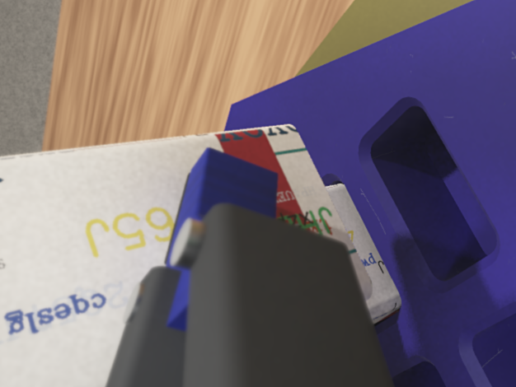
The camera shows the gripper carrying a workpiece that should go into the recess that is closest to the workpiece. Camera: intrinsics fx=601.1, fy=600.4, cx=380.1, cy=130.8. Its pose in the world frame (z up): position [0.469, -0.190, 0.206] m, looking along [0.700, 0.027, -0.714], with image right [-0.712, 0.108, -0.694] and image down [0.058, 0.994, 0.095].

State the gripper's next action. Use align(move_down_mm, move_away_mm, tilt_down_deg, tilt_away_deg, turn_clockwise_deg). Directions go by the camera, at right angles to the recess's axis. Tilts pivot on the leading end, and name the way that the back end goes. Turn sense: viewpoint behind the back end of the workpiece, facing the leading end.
align(-0.1, 0.0, 0, 0, 0)
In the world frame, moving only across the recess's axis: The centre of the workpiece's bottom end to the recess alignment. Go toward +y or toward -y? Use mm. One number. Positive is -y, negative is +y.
0.1
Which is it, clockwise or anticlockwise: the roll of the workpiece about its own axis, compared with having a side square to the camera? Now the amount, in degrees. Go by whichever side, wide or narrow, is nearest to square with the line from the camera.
18° anticlockwise
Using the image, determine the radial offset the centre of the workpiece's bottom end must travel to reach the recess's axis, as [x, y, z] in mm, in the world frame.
[0.0, -0.1, 0.0]
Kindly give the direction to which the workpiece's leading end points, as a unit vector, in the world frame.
[0.00, 0.00, -1.00]
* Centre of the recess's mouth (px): [422, 194]
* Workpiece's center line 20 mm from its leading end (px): [202, 253]
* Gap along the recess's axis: 30.9 mm
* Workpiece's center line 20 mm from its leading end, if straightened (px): [202, 253]
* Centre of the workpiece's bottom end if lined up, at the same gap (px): [306, 225]
